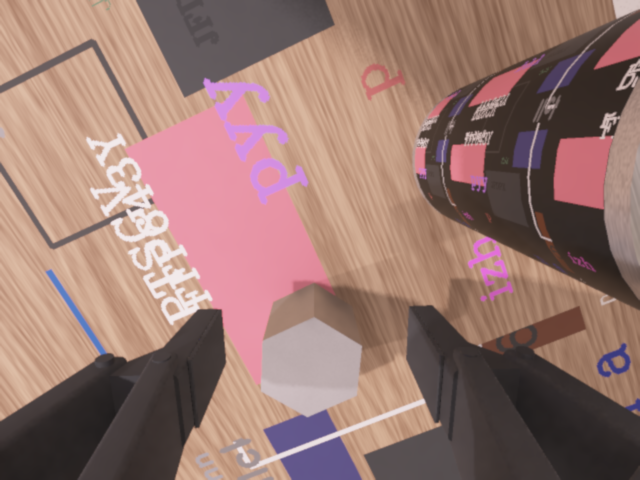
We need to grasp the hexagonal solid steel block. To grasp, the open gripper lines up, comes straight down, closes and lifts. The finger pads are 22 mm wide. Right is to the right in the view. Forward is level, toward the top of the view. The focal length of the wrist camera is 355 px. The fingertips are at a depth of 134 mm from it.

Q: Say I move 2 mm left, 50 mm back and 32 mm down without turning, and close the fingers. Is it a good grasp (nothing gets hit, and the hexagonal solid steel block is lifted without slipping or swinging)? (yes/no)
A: no
